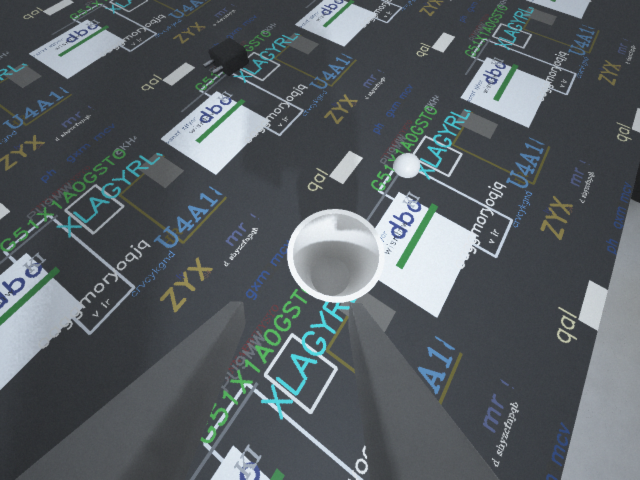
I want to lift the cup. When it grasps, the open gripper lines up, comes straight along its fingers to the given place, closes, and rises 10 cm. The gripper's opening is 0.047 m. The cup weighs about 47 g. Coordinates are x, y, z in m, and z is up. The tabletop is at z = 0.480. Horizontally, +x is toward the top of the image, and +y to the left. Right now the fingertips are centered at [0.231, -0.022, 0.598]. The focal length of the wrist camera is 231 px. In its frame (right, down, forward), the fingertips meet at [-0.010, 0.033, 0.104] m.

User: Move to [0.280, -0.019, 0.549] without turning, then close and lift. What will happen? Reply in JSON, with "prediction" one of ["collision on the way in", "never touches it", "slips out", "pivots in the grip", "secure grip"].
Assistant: {"prediction": "secure grip"}

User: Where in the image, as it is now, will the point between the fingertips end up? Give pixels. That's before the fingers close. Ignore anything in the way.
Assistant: [300, 245]

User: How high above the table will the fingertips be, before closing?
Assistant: 0.069 m
